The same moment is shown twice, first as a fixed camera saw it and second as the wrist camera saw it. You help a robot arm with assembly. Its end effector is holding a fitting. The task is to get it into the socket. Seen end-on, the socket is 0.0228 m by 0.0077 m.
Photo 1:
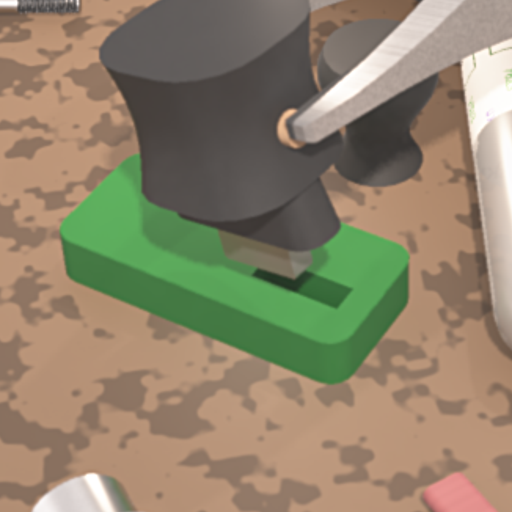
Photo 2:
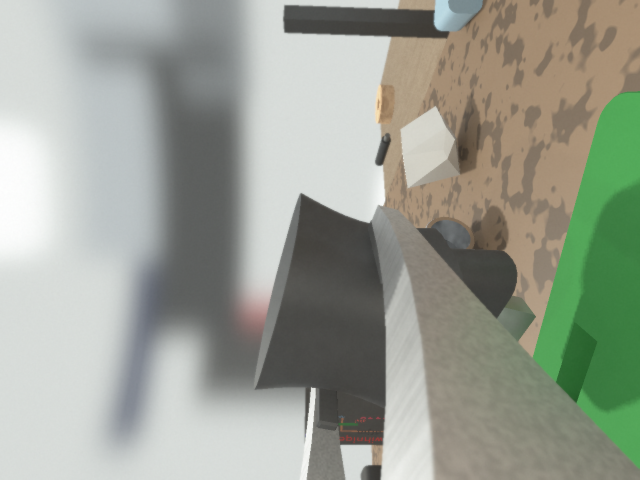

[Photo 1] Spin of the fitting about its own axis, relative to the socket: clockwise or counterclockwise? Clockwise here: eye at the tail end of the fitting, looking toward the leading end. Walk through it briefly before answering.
Across its leading end, its midline runs from (260, 268) to (277, 254)
Matched to the socket, that would run from (262, 268) to (276, 253)
So it's rolled about 9° clockwise
Answer: Clockwise
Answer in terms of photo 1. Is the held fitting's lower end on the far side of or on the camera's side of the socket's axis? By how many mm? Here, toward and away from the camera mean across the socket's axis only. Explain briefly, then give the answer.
Photo 1: leading end at (269, 261), socket at (301, 282)
Photo 2: leading end at (508, 338), socket at (572, 372)
Let g be the gap along the axis, d the offset away from photo 1's camera, and s the offset to the right in photo 1
s ≈ -7.2 mm
In photo 1 it looks 4.9 mm out along the axis: 0.73 g + 0.69 d + 0.01 s = 4.9
In photo 2 it looks 12.2 mm out along the axis: 0.83 g - 0.55 d + 0.07 s = 12.2
Solving: g = 11.8 mm, d = -5.3 mm
Answer: Camera's side, 5.3 mm
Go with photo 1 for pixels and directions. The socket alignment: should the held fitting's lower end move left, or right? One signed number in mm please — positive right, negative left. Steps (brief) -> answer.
Leading end at (269, 261), socket at (301, 282)
Gap along the axis ≈ 11.8 mm
Pushed straight in, it lands at (271, 299)
Its miss has a component of 31.5 px left
Scale that way ≈ 4.38 px/mm
Offset = 31.5 / 4.38 = 7.2 mm
Answer: 7.2
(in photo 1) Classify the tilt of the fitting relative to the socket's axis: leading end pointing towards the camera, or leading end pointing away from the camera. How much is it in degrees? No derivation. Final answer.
Towards, 9°
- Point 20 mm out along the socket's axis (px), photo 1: (299, 216)
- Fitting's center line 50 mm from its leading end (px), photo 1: (214, 67)
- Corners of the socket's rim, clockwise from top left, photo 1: (268, 255), (353, 288), (336, 309), (250, 275)
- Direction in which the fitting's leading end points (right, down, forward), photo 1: [0.24, 0.82, 0.52]
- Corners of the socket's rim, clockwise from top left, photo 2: (574, 321), (597, 341), (569, 423), (550, 398)
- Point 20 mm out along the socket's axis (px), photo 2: (487, 371)
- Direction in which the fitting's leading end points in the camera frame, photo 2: [0.96, 0.24, 0.13]
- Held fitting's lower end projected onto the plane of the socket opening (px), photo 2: (554, 339)
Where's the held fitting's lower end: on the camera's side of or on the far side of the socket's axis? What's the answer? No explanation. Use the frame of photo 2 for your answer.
Far side
